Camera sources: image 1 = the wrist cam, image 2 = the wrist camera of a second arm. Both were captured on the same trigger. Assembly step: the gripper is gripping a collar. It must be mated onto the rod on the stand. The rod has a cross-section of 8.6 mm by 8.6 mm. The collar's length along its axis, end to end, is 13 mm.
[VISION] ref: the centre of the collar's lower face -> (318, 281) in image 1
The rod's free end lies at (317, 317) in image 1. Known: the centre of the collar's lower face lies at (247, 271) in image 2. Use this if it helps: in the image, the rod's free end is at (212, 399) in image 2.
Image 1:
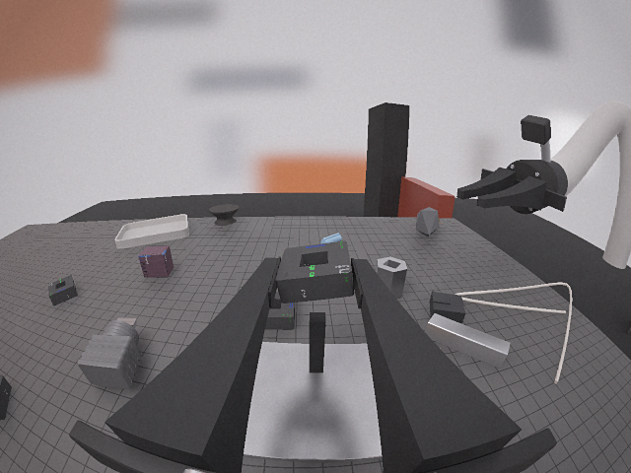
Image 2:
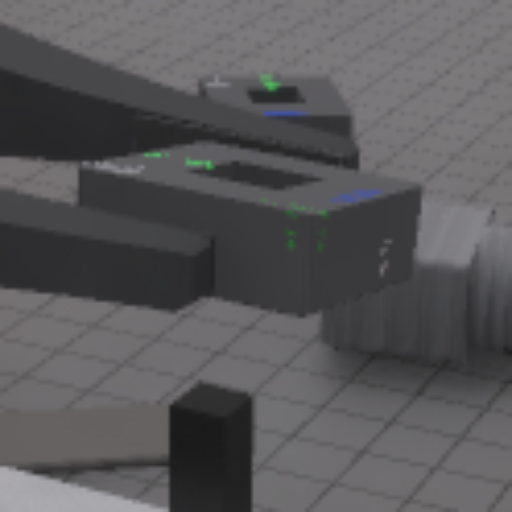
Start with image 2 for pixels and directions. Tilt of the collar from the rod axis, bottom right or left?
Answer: left
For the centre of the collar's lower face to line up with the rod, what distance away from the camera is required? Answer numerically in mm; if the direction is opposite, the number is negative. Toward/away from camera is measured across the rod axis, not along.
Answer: 2.2
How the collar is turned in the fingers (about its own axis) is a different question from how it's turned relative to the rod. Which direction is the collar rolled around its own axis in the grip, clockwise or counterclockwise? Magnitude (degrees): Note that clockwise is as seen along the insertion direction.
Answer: clockwise, 1°
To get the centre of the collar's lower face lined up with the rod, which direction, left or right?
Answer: left
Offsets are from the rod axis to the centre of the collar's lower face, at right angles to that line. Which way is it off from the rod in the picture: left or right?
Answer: Right
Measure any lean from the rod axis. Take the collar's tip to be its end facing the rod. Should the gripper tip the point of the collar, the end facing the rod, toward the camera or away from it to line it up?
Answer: Away from it
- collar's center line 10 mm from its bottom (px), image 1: (315, 264)
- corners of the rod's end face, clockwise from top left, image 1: (309, 312), (325, 312), (325, 322), (309, 322)
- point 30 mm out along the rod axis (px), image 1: (318, 268)
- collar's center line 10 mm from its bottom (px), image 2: (254, 197)
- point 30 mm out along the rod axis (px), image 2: (215, 193)
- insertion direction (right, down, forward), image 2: [-0.06, 0.89, 0.45]
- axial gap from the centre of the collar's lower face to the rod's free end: 20.0 mm
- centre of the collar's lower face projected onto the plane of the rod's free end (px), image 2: (243, 407)
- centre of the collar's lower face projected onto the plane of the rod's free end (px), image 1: (317, 311)
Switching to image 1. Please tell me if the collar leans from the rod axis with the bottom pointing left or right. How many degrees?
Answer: right, 10°
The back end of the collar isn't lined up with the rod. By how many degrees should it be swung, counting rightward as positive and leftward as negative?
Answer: +10°
